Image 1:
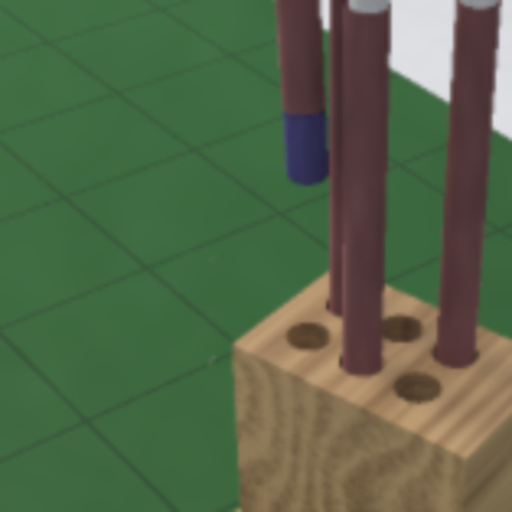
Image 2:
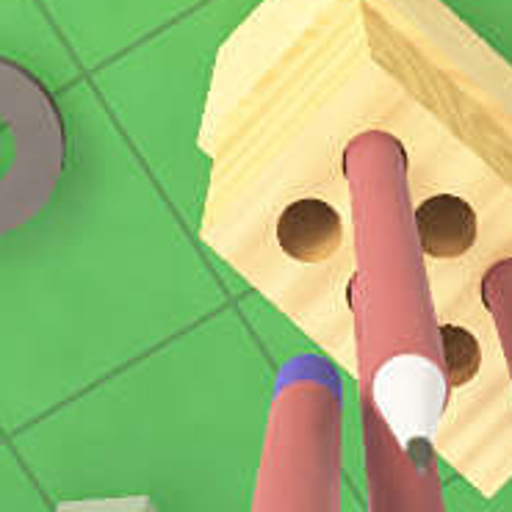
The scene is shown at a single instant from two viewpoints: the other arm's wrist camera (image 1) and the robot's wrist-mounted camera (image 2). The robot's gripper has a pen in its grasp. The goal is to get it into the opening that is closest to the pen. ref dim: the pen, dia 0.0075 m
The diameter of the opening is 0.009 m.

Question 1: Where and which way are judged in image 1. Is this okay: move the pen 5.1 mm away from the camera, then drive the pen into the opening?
No. Tilt the pen's tail end 2° right and 10° toward the camera, pivoting on its leading end. Then make that move, and guide it straight in.
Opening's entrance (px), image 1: [309, 336]
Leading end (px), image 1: [308, 179]
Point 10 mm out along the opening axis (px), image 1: [308, 295]
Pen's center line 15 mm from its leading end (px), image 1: [303, 97]
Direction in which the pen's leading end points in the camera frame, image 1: [0.02, 0.89, 0.46]
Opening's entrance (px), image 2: [309, 230]
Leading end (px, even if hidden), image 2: [309, 386]
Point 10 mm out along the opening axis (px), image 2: [310, 255]
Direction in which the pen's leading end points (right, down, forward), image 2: [0.05, 0.07, 1.00]
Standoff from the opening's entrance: 38.9 mm
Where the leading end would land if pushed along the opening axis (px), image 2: [308, 267]
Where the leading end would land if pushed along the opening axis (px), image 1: [310, 353]
